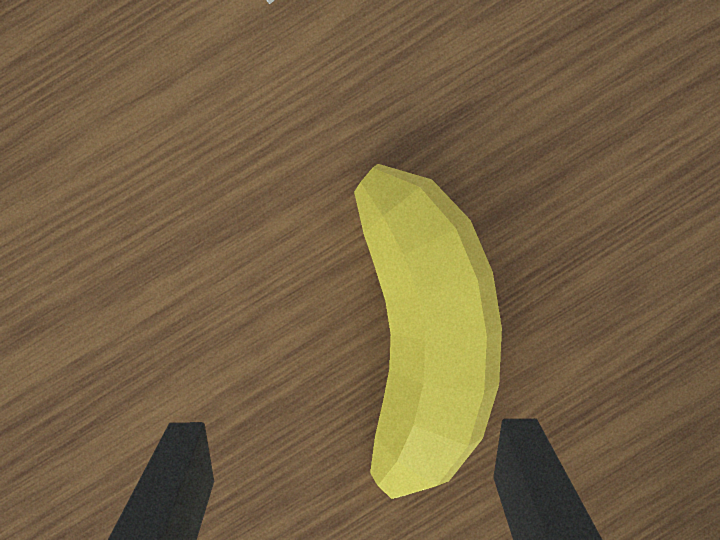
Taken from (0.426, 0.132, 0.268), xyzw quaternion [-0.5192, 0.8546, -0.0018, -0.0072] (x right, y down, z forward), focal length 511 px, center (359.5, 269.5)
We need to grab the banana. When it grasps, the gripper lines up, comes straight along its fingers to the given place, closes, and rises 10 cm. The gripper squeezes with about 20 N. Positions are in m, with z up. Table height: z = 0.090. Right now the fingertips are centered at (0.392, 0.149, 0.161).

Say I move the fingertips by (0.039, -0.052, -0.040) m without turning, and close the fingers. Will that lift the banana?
No
